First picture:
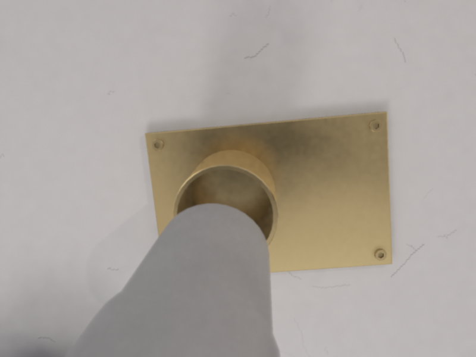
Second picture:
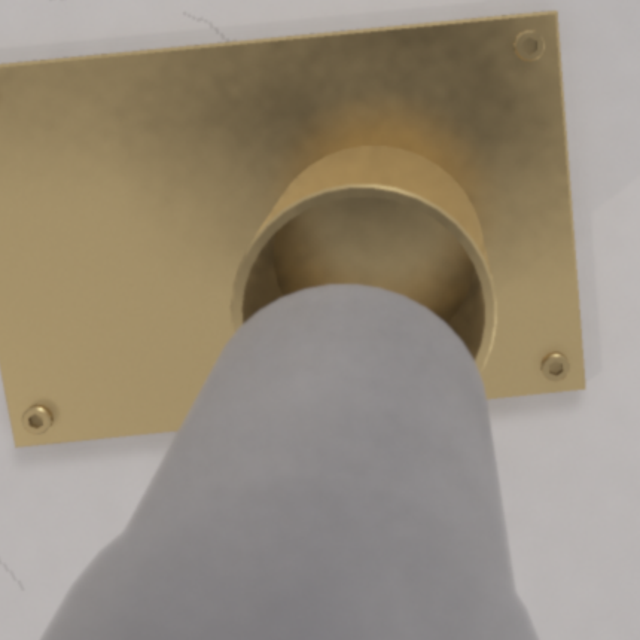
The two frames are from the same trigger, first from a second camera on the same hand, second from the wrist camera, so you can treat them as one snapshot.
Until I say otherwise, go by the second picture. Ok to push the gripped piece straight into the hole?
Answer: Yes. It's lined up and straight, so push it straight in.
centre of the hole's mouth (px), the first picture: (224,217)
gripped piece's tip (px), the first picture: (212,258)
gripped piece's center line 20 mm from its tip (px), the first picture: (204,289)
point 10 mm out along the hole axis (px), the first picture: (222,225)
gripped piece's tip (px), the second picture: (346,421)
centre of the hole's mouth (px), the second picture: (364,315)
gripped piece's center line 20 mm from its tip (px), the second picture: (332,500)
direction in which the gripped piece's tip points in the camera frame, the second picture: [-0.04, -0.22, 0.98]
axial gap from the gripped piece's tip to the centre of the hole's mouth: 41.2 mm
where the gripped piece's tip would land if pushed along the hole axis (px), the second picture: (365,315)
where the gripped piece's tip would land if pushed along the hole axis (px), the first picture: (224,217)
